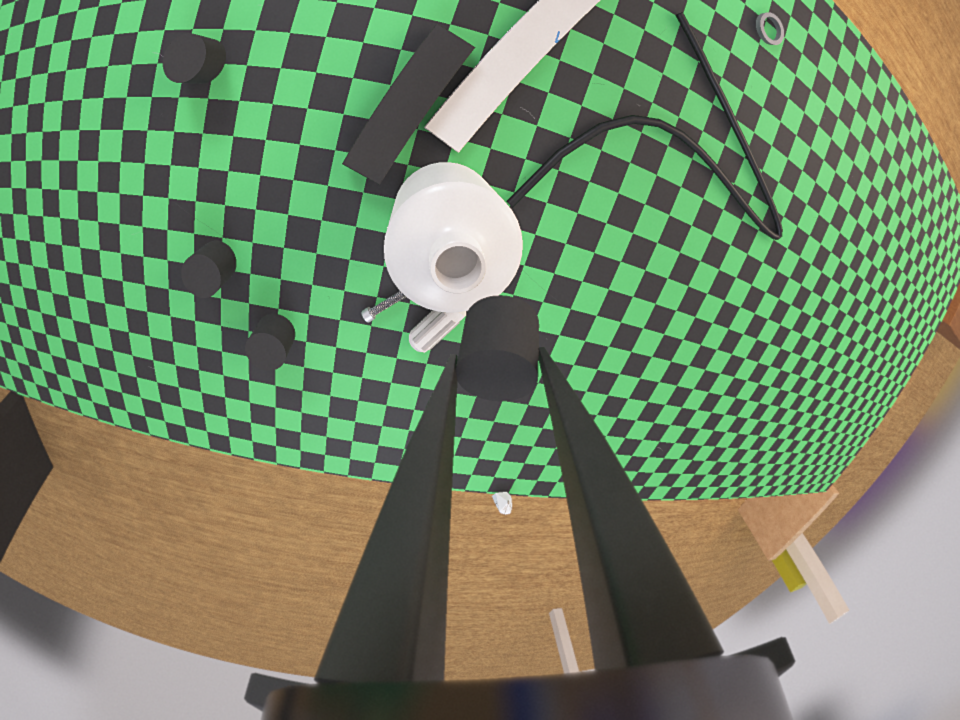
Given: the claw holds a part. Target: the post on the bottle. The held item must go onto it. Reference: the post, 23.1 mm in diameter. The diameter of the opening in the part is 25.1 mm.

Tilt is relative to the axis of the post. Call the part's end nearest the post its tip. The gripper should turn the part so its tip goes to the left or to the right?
So the tip goes to the left.
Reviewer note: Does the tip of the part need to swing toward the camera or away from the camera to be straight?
The tip needs to swing 12° away from the camera.
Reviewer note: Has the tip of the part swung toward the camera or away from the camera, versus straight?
The tip has swung 12° toward the camera.
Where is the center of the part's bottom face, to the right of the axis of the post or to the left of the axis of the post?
Right
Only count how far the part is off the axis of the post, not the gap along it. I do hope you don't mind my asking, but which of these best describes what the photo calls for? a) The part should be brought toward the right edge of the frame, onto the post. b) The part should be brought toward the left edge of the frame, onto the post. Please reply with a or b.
b
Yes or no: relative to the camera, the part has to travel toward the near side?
Yes
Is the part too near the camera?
No
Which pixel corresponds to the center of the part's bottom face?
(502, 322)
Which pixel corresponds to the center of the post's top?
(458, 268)
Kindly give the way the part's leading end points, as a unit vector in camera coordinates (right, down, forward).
[0.11, -0.76, 0.64]
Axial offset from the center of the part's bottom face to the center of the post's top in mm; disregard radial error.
13 mm
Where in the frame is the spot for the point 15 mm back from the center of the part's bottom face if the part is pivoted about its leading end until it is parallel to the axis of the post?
(509, 341)
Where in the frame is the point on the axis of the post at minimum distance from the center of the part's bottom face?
(461, 279)
